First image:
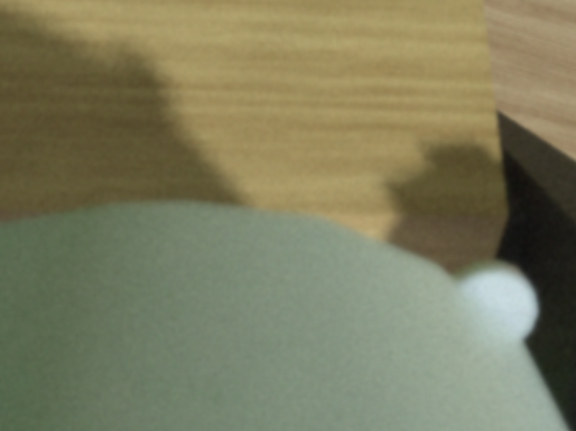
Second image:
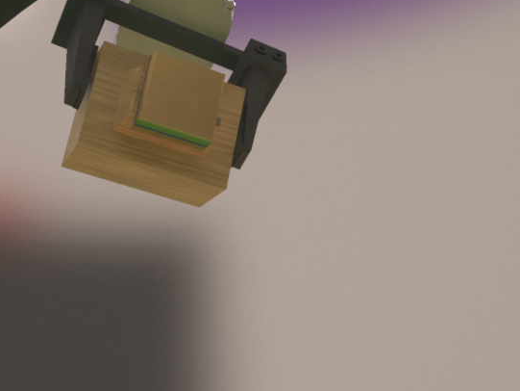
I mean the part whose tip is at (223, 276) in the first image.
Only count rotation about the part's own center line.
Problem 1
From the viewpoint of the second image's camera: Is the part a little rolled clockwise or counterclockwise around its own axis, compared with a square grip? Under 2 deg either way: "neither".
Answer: Counterclockwise

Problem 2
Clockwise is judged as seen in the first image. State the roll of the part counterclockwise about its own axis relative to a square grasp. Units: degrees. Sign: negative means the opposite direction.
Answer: -4

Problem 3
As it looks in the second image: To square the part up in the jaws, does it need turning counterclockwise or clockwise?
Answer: Clockwise

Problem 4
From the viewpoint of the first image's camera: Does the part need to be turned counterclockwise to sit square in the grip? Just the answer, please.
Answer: Yes
